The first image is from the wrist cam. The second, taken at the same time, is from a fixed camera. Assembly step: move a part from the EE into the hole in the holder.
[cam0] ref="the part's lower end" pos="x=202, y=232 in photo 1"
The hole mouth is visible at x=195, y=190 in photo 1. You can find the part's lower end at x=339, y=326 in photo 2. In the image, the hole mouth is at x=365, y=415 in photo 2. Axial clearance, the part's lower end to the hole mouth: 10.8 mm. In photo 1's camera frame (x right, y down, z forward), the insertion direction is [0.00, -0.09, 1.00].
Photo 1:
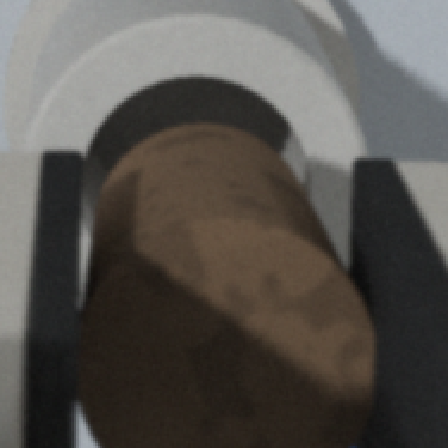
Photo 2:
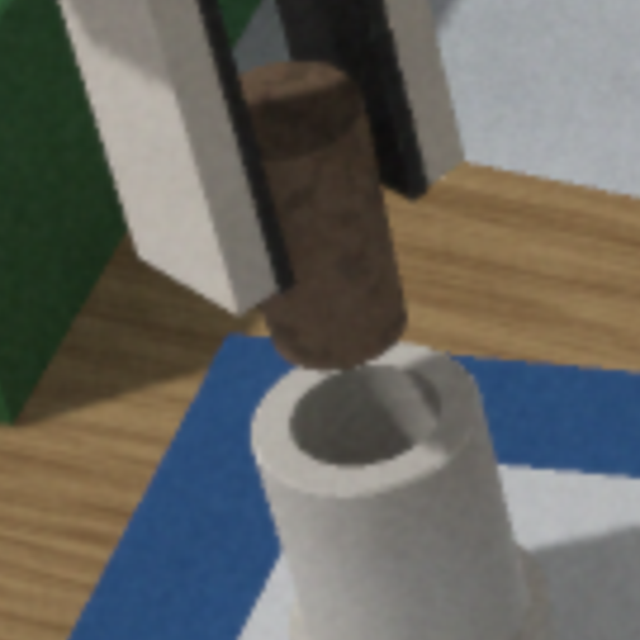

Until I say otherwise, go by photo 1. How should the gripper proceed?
It's lined up and straight, so slide it straight in.
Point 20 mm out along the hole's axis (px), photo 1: x=209, y=281
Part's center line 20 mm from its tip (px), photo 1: x=220, y=336
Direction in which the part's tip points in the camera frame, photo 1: [0.00, -0.09, 1.00]
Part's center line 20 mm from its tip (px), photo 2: x=293, y=155
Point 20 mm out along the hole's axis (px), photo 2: x=320, y=250
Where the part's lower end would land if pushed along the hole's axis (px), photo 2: x=363, y=414
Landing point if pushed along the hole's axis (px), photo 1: x=195, y=186
